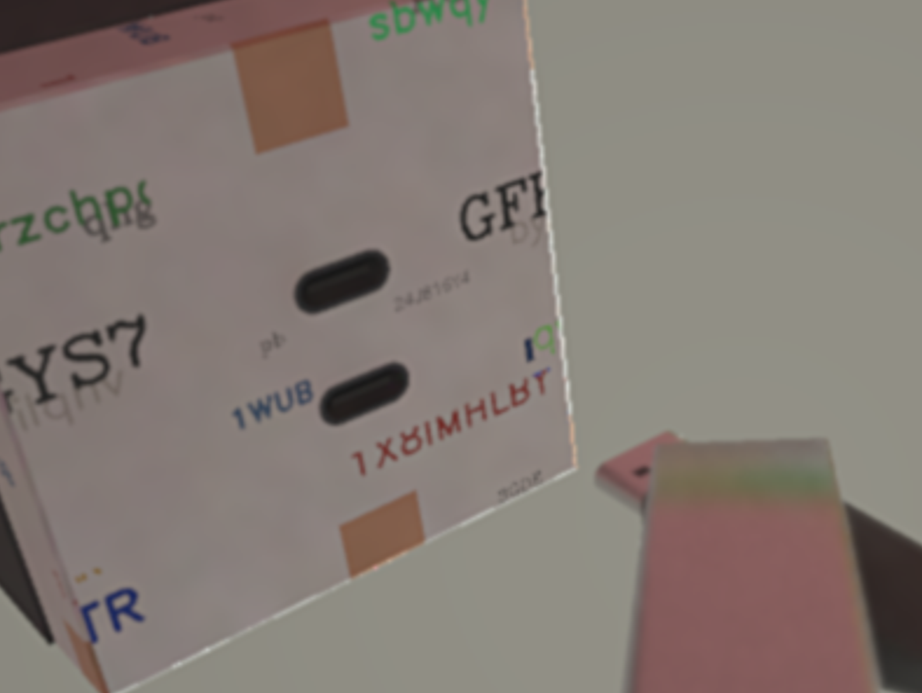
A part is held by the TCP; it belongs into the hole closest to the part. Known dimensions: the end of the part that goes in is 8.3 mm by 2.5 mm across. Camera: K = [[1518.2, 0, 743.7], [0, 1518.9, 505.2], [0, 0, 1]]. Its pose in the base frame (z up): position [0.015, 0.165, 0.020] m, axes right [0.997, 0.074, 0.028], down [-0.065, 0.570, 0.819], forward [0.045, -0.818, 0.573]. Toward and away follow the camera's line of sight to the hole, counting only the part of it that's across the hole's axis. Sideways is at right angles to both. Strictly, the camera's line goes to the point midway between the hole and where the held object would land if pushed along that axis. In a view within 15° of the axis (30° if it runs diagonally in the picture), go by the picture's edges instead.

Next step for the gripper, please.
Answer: It's lined up and straight, so push it straight in.

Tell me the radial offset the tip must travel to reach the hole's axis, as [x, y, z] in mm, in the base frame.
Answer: [0.0, 0.0, 0.0]

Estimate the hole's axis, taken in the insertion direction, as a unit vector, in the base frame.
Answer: [-0.62, -0.78, 0.00]

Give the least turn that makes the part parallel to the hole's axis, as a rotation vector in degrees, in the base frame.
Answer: [0, 0, 0]

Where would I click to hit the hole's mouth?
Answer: [342, 281]

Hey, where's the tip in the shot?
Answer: [634, 458]

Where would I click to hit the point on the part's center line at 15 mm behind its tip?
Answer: [767, 539]

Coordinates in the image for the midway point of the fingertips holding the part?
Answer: [743, 505]

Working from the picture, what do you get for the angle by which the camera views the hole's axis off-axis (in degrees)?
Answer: 35.4

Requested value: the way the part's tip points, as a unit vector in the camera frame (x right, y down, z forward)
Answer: [-0.68, -0.41, 0.61]

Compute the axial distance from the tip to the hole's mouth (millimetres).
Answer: 44

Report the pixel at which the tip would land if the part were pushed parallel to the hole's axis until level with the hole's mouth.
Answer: [343, 281]
